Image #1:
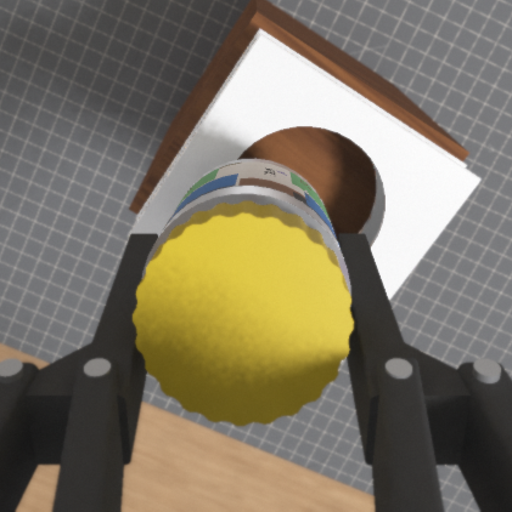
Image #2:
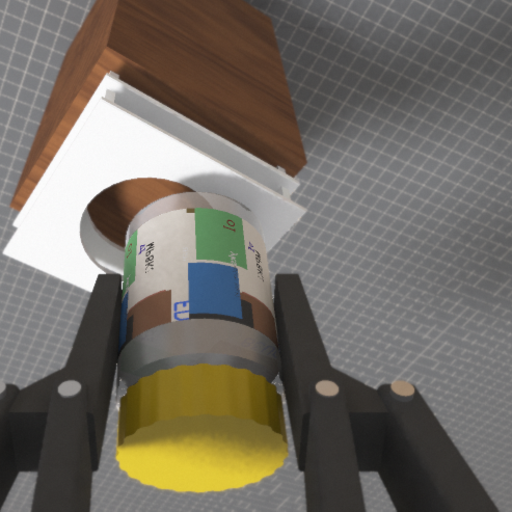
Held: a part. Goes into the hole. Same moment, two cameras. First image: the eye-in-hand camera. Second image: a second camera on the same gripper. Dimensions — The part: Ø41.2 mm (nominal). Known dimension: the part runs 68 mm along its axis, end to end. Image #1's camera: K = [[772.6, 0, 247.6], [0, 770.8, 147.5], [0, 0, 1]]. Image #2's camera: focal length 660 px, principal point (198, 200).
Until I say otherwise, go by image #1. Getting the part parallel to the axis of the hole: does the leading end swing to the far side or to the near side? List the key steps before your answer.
If it were straight, the part would be seen about 20° from end-on
It's seen about 13° from end-on
Its back end leans 20 - 13 = 7° to the near side, so its leading end points to the far side
Final answer: near side
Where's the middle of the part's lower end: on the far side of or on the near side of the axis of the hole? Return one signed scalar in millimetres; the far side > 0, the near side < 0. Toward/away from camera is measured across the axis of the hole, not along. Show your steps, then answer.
Image #1: leading end at (252, 234), hole at (303, 206)
Image #2: leading end at (194, 237), hole at (150, 235)
Let g be the gap along the axis, d the offset away from image #1's camera, and s the offset to the right in image #1
s ≈ -14.5 mm
In image #1 it looks 4.8 mm out along the axis: 0.32 g + 0.94 d + 0.1 s = 4.8
In image #2 it looks -0.5 mm out along the axis: 0.64 g - 0.75 d + 0.15 s = -0.5
Solving: g = 7.4 mm, d = 4.1 mm
Final answer: 4.1
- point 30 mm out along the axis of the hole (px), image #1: (311, 245)
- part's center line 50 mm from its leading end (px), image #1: (245, 291)
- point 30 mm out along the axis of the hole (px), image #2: (144, 304)
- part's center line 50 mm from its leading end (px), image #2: (200, 386)
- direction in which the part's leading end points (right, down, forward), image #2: [-0.03, -0.69, 0.72]
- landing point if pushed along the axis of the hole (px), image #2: (194, 221)
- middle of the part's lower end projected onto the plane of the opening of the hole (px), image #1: (252, 225)
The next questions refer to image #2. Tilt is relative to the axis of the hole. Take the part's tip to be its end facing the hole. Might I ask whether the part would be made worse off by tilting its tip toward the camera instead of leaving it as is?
Yes
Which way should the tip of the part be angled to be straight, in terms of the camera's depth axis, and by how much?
Away from the camera, 7°
